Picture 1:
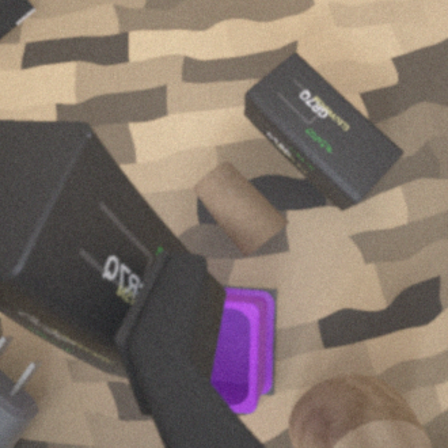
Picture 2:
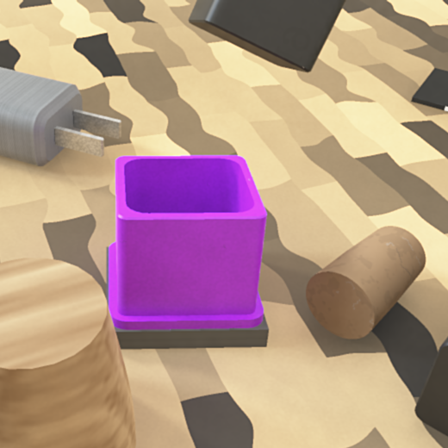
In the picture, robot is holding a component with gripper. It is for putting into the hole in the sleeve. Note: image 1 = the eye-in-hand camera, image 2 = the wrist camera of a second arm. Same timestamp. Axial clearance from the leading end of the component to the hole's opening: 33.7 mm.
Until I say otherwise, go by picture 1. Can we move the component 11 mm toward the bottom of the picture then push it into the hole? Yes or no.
No. Tilt the component's tail end 13° right and 24° toward the bottom of the picture, pivoting on its tip. Then make that move, and slide it straight in.

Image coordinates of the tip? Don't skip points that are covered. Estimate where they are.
[162, 331]

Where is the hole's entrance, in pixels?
[193, 353]

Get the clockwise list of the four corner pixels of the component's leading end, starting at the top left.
[128, 276], [227, 286], [207, 393], [99, 369]

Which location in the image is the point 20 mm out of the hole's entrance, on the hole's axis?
[174, 367]

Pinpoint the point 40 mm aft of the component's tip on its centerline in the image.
[40, 233]

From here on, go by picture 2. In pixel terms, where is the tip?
[245, 46]

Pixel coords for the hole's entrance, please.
[186, 183]

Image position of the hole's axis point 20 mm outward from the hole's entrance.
[190, 105]

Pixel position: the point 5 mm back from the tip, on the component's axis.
[255, 24]

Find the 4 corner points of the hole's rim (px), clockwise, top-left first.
[123, 158], [237, 158], [258, 212], [126, 213]

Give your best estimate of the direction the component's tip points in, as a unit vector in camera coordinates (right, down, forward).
[-0.41, 0.88, 0.24]

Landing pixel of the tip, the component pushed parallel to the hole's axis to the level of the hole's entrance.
[233, 185]

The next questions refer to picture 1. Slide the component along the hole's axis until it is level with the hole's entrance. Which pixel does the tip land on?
[198, 316]

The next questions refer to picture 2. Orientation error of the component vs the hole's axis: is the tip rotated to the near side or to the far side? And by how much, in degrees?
near side, 19°

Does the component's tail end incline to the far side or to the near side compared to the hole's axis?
far side

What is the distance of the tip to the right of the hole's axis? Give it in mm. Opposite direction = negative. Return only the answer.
11

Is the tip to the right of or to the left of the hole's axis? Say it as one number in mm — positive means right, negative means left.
11
